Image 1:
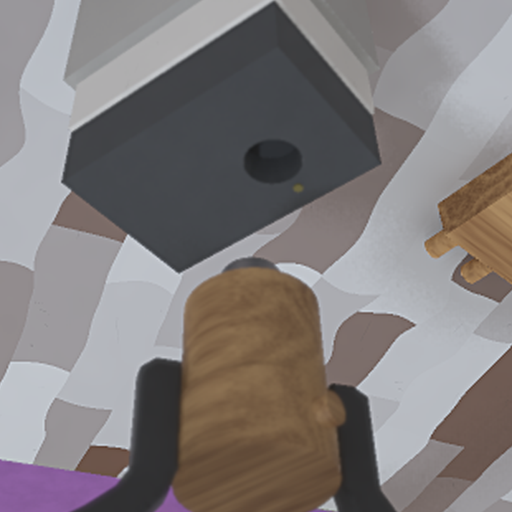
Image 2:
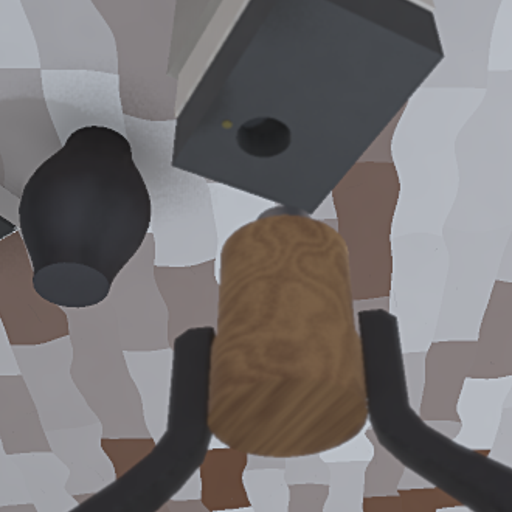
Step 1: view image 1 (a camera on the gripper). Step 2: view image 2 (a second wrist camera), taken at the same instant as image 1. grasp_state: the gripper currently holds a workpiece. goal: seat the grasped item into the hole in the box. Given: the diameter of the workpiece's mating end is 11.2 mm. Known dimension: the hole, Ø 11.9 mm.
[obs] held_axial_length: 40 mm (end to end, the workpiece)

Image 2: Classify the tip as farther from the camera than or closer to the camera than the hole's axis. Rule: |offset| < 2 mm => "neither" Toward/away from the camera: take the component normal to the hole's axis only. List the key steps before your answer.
Image 2: tip at (283, 224), hole at (263, 137)
Image 1: tip at (250, 277), hole at (272, 162)
Let g be the gap along the axis, d the offset away from image 2's camera, and s the offset to the right in image 2
s ≈ 3.7 mm
In image 2 it looks 16.3 mm out along the axis: 0.68 g + 0.73 d - 0.01 s = 16.3
In image 1 it looks 20.1 mm out along the axis: 0.67 g - 0.66 d - 0.34 s = 20.1
Solving: g = 28.1 mm, d = -3.8 mm
Answer: closer

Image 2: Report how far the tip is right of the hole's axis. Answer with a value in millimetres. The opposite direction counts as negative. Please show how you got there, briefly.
Tip at (283, 224), hole at (263, 137)
Gap along the axis ≈ 28.2 mm
Pushed straight in, it lands at (281, 124)
Its miss has a component of 17.3 px right
Scale that way ≈ 4.7 px/mm
Offset = 17.3 / 4.7 = 3.7 mm
Answer: 3.7
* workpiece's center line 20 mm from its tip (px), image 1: (253, 371)
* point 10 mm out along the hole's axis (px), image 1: (274, 197)
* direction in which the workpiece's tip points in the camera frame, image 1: [-0.07, -0.70, 0.71]
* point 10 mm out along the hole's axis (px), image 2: (264, 170)
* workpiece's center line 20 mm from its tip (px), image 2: (286, 313)
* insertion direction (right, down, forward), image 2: [-0.07, -0.70, 0.71]
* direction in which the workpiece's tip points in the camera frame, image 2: [-0.07, -0.70, 0.71]
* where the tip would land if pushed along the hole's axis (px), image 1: (248, 170)

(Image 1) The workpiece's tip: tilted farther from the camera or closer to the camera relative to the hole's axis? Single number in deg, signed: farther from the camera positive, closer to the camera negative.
0

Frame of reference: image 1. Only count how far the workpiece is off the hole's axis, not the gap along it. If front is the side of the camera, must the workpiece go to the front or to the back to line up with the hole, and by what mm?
To the front, 1.9 mm.

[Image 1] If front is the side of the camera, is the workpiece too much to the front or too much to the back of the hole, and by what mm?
Too much to the back, 1.9 mm.
